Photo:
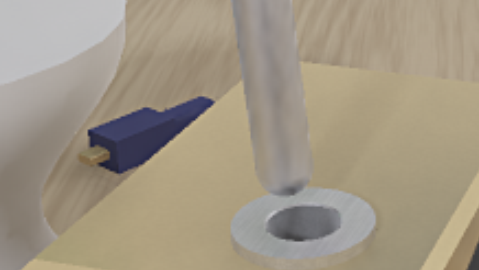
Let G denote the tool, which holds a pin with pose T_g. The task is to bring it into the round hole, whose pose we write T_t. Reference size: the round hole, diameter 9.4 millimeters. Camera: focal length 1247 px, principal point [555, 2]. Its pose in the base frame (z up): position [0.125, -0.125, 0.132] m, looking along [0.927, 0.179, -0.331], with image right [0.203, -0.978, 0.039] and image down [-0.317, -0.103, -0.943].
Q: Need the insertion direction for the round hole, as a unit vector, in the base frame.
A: [0.00, 0.00, -1.00]
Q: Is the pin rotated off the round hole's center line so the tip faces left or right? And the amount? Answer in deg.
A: right, 5°
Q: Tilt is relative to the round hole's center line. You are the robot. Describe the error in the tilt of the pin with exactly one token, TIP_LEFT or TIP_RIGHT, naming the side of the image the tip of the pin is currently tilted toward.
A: TIP_RIGHT
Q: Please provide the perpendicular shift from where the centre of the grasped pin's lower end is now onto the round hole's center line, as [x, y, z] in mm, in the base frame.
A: [-2.9, -3.3, 0.0]
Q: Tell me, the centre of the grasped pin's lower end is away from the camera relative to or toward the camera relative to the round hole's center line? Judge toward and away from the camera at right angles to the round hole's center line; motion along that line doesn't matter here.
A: away
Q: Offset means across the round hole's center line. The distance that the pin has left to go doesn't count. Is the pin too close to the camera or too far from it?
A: Too far
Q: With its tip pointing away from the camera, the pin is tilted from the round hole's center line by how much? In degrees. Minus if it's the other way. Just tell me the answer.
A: -4
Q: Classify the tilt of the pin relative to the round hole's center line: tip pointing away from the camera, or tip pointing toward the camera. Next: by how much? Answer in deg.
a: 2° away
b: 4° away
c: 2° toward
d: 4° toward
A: d
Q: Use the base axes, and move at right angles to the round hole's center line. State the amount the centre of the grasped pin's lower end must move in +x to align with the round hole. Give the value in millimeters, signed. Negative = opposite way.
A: -3
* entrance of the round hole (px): [303, 221]
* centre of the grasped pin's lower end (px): [288, 193]
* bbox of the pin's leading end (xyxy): [275, 187, 301, 199]
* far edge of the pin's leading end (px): [288, 188]
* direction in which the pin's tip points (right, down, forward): [0.06, 0.95, 0.29]
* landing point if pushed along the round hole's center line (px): [288, 207]
